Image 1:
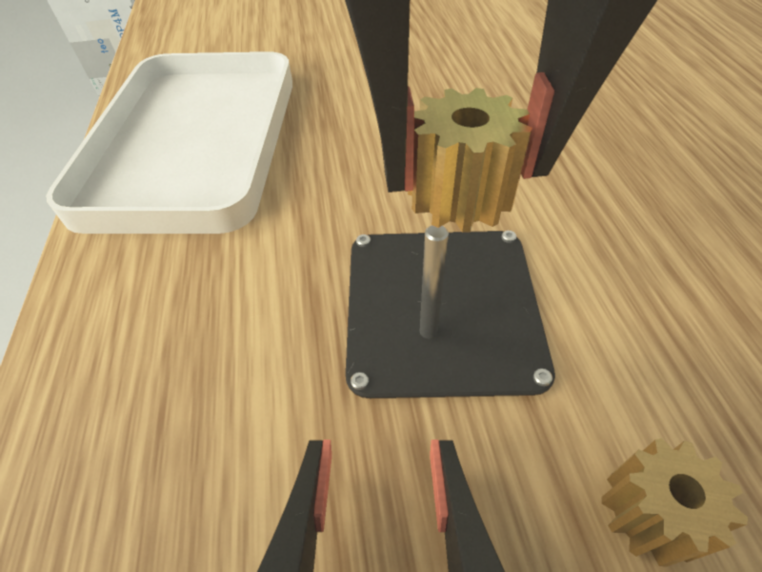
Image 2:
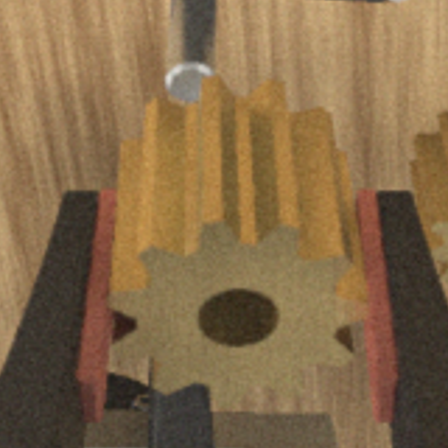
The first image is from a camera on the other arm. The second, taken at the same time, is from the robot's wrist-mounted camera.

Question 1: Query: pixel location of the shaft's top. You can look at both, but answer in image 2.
[191, 85]
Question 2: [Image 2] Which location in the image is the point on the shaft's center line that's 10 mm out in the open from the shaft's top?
[189, 139]
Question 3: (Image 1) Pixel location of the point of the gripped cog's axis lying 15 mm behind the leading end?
[466, 147]
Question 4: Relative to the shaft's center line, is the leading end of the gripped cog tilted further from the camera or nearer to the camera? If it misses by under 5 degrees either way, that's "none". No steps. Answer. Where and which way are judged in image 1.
none
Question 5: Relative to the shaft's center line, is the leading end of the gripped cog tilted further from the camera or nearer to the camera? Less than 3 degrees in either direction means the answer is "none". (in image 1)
none
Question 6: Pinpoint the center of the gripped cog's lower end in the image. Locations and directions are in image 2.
[232, 164]
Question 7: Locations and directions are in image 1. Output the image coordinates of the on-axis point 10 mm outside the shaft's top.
[438, 205]
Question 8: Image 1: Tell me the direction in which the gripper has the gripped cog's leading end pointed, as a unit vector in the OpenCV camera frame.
[0.02, 0.65, 0.76]
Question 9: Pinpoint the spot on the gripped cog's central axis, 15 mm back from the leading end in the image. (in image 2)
[236, 258]
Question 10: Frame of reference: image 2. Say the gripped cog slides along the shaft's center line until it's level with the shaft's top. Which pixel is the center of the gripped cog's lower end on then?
[231, 90]
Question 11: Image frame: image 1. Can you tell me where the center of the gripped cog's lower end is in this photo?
[460, 196]
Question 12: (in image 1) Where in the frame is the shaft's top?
[436, 231]
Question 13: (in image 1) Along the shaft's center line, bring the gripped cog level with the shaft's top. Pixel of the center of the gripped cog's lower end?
[455, 231]
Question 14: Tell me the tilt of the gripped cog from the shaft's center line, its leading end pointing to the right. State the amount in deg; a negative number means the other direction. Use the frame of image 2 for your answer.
-1
